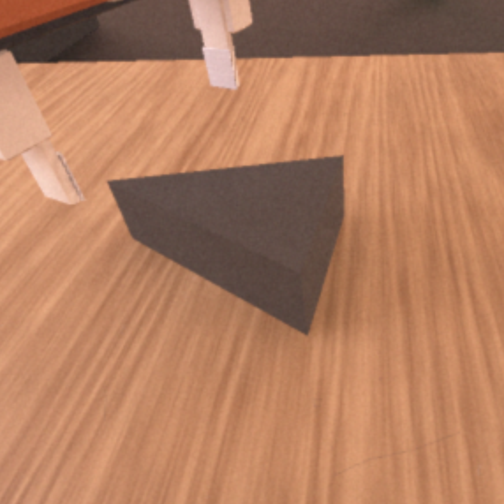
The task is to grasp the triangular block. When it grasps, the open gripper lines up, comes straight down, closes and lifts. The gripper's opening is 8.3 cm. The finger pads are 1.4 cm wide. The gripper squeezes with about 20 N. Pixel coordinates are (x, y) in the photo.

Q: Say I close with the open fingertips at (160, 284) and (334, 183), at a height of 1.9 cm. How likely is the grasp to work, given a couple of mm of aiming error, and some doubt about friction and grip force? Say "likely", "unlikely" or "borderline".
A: unlikely
